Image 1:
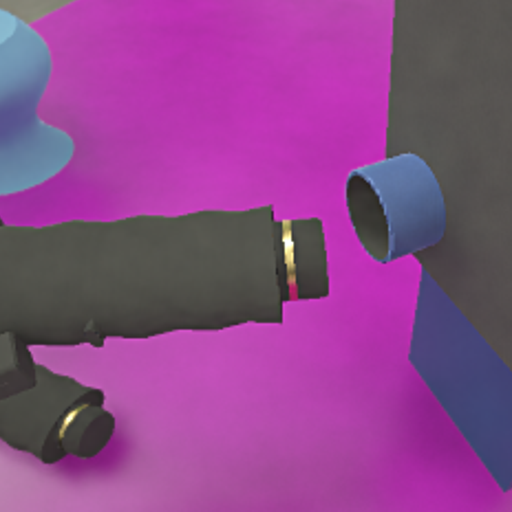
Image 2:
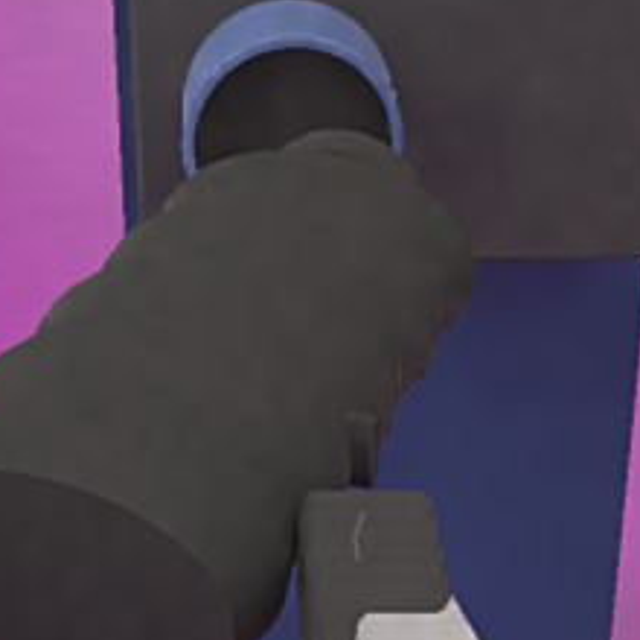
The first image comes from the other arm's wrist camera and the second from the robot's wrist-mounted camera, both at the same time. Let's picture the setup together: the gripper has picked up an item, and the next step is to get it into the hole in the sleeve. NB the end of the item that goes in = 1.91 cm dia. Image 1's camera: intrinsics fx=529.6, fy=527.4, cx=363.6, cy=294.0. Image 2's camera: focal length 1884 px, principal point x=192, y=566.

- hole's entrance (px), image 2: x=292, y=146
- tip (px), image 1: x=324, y=257
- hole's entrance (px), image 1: x=367, y=218
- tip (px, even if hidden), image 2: x=344, y=217
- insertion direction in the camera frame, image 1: [0.88, -0.36, 0.33]
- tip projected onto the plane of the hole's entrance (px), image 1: x=376, y=238
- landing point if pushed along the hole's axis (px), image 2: x=335, y=171
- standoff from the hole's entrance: 0.014 m
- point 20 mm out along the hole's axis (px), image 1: x=292, y=244
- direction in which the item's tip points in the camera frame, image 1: [0.99, -0.10, 0.12]
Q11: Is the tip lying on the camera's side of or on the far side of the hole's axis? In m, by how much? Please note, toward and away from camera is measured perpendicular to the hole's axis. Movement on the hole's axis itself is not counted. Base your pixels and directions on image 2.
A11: 0.004 m to the far side
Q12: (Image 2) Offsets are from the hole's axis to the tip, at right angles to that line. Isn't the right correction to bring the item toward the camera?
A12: Yes
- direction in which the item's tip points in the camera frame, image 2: [0.34, -0.48, 0.80]
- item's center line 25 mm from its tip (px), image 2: x=269, y=308
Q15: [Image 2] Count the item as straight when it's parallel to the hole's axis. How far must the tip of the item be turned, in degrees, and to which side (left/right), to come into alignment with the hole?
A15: 20 degrees, left
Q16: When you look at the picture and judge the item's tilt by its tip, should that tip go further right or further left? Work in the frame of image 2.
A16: The tip should go further left.
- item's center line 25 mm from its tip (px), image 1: x=217, y=267
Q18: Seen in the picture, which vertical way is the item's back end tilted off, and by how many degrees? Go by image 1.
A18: Up, 15°
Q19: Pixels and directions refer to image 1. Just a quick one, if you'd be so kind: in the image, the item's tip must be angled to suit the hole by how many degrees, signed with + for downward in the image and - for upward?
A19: -15°
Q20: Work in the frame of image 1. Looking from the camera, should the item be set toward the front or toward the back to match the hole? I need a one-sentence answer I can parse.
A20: It should be set toward the back.
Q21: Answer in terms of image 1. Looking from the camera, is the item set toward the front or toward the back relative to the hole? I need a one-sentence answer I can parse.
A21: It is set toward the front.
